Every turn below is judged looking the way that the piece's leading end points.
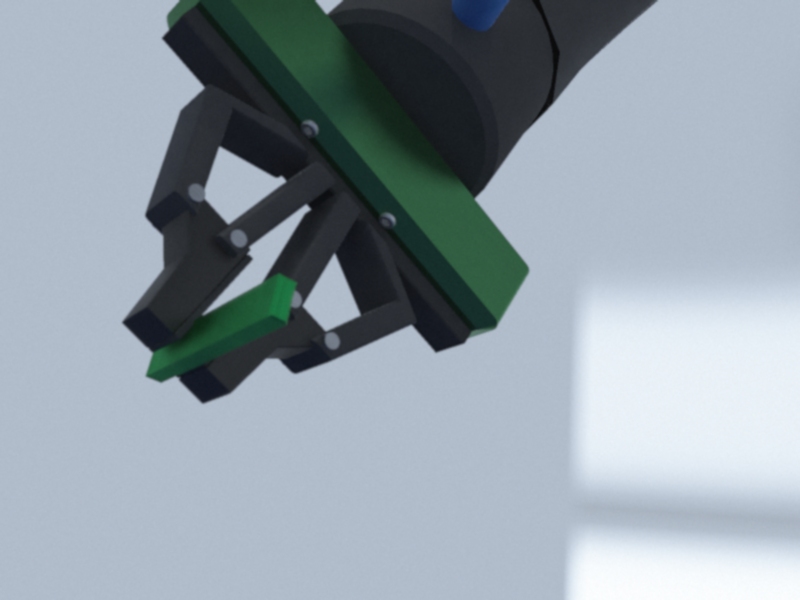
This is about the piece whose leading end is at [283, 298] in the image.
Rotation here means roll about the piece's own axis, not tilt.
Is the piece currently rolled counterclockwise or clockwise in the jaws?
Clockwise

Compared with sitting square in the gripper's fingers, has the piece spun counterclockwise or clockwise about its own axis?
Clockwise

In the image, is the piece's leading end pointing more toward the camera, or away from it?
Toward
